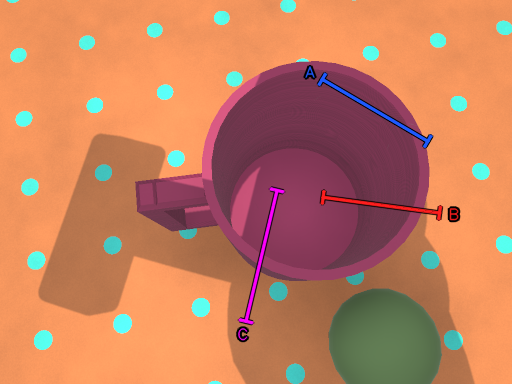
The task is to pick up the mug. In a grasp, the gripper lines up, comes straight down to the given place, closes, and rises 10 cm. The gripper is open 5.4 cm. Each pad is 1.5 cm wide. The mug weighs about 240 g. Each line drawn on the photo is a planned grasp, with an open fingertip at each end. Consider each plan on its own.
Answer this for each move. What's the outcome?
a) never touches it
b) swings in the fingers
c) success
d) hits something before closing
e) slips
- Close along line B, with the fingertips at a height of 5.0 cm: c
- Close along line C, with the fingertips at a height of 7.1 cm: c
